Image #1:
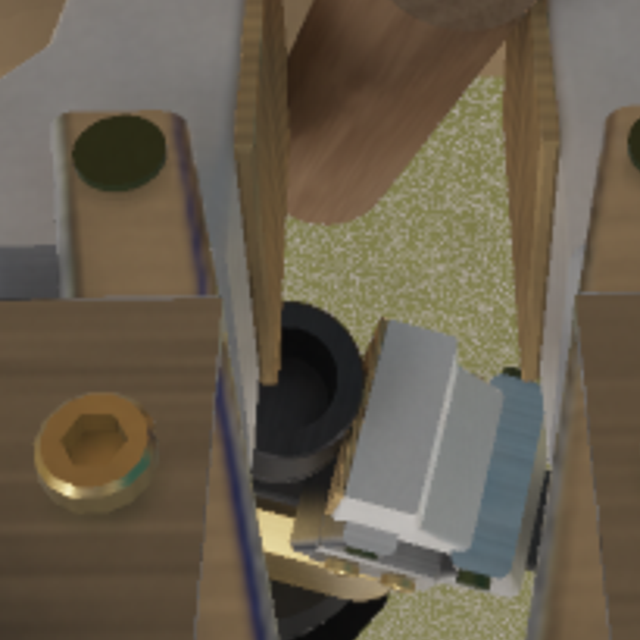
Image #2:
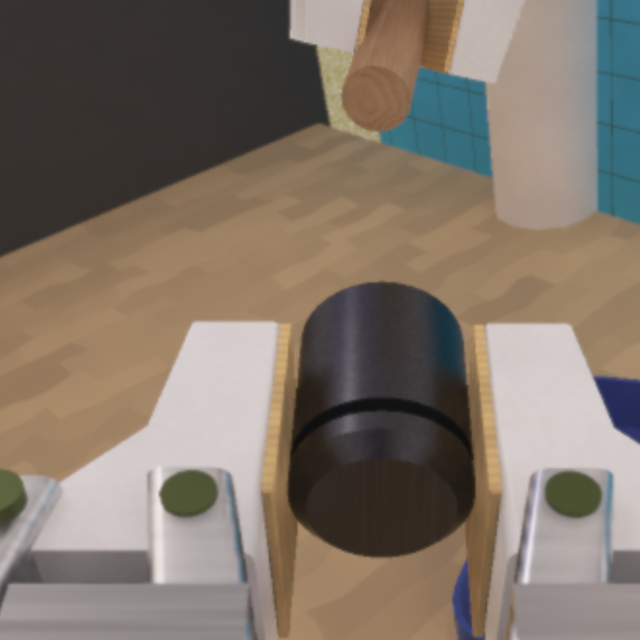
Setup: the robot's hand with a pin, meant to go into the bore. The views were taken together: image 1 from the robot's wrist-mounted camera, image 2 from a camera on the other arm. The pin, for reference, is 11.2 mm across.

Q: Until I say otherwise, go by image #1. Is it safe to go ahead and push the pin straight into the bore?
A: Not yet. Swing the pin's tail end 7° to the left, pivoting on its tip. Move the pin 5.1 mm toward the bottom of the picture. Then push it straight in.
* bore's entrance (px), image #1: (286, 378)
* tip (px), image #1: (323, 153)
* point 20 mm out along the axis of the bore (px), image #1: (294, 343)
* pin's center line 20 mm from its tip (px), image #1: (377, 65)
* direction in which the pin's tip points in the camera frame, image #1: [-0.22, 0.36, 0.91]
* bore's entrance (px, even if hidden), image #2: (382, 345)
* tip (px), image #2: (375, 99)
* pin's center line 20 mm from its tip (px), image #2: (390, 48)
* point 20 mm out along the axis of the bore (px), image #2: (382, 241)
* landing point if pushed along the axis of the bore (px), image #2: (371, 378)
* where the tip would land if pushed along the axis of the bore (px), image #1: (288, 333)
